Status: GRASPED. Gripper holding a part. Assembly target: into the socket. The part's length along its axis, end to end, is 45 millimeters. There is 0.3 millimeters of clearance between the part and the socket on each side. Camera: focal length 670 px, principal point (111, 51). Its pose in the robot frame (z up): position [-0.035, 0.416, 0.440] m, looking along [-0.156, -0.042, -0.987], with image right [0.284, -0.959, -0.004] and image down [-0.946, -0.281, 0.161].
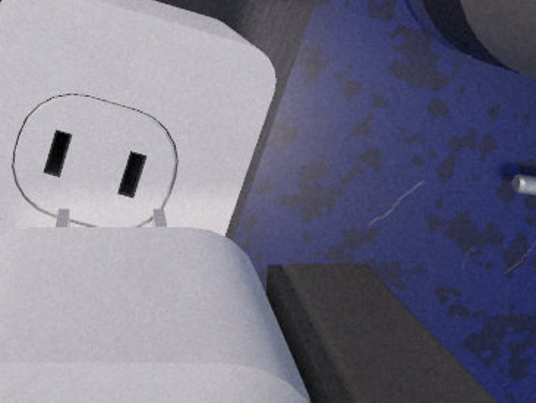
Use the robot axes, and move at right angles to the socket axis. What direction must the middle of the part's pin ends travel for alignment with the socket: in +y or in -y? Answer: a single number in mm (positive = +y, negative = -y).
3.4
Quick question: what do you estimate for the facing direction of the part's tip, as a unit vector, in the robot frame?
[0.02, 0.01, -1.00]
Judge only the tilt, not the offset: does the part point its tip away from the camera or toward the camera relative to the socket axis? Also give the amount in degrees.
Toward, 1°
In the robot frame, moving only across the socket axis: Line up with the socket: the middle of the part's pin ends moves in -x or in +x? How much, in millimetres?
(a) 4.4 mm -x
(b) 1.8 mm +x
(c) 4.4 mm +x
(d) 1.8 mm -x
b
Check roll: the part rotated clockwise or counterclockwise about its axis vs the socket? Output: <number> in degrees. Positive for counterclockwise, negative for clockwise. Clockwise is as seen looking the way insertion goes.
17
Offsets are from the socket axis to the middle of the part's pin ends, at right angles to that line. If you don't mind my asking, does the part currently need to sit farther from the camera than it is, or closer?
closer
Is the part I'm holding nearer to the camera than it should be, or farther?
It's farther than it should be.
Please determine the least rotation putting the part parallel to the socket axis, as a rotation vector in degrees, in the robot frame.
[-1, 1, 0]
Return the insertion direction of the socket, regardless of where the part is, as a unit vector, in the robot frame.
[0.00, 0.00, -1.00]
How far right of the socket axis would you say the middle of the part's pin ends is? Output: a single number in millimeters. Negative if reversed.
2.9
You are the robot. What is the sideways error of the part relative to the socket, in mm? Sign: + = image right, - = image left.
+2.9 mm
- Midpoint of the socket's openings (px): (95, 164)
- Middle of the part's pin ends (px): (111, 229)
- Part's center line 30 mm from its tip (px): (111, 372)
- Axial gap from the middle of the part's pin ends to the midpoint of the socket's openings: 19.2 mm
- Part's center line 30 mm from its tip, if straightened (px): (109, 367)
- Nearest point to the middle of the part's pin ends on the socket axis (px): (91, 210)
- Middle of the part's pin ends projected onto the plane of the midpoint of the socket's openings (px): (111, 180)
